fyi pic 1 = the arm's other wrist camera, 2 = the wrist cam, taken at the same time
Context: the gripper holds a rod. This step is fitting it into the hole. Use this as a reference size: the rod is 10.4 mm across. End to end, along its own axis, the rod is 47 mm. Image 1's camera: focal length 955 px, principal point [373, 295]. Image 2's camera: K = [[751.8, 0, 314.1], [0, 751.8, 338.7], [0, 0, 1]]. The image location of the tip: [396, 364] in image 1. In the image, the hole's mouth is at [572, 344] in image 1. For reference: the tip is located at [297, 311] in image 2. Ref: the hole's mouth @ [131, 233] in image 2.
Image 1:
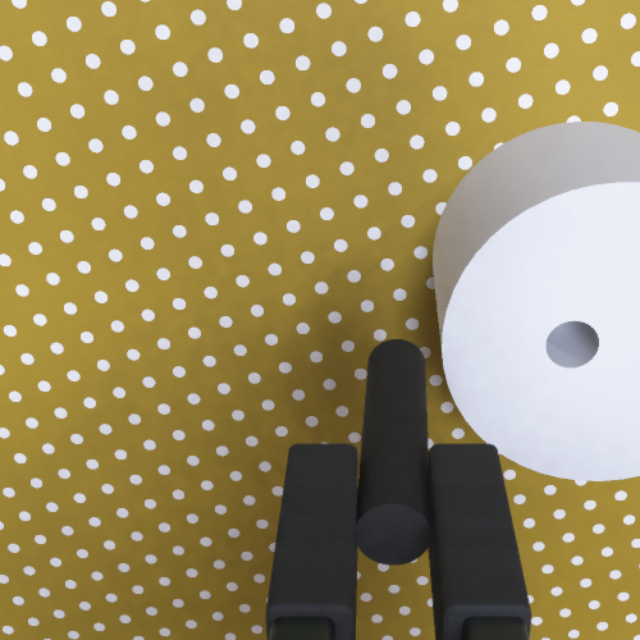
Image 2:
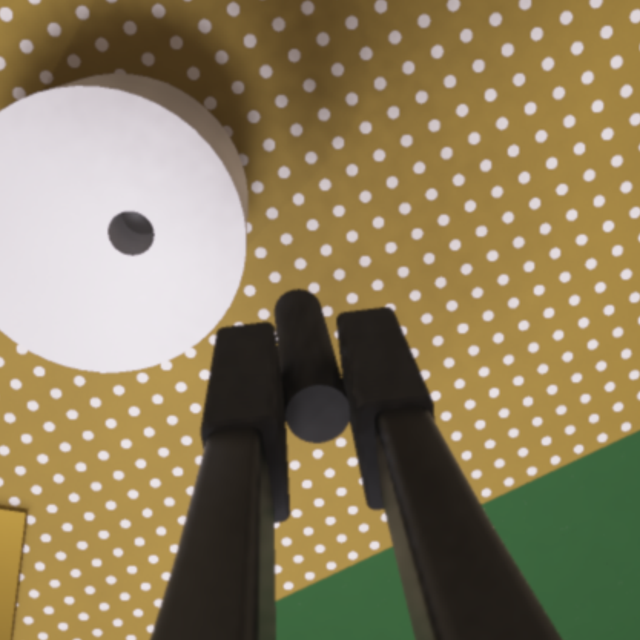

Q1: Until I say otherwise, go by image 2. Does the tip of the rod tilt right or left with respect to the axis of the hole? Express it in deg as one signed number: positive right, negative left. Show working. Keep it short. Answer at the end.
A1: Tip at [297, 311]
30 mm back along its center line: [309, 369]
If it were straight, that would be at [306, 370]
The difference has a component of 2.9 px right
At about 5.51 px/mm, that's 2.9 / 5.51 = 0.5 mm
Its rear end leans asin(0.5 / 30) = 1° that way, so its tip points left
=> -1
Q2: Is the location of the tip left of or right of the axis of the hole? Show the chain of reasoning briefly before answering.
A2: Tip at [297, 311], hole at [131, 233]
Gap along the axis ≈ 33.7 mm
Pushed straight in, it lands at [291, 265]
Its miss has a component of 163.3 px right
Scale that way ≈ 4.0 px/mm
Offset = 163.3 / 4.0 = 40.8 mm
=> right
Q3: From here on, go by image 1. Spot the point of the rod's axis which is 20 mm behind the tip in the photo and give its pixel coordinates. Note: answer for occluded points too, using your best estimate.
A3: [395, 425]
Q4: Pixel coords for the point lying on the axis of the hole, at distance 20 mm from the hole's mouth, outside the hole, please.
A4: [590, 392]
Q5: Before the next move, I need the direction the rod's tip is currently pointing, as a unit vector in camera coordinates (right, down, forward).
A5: [0.03, -0.42, 0.91]
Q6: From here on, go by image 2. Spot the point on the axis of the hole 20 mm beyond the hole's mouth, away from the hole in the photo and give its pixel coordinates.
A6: [117, 256]
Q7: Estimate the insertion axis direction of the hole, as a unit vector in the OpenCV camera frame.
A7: [-0.07, -0.39, 0.92]
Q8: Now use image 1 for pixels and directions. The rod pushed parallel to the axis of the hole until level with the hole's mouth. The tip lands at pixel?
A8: [395, 287]
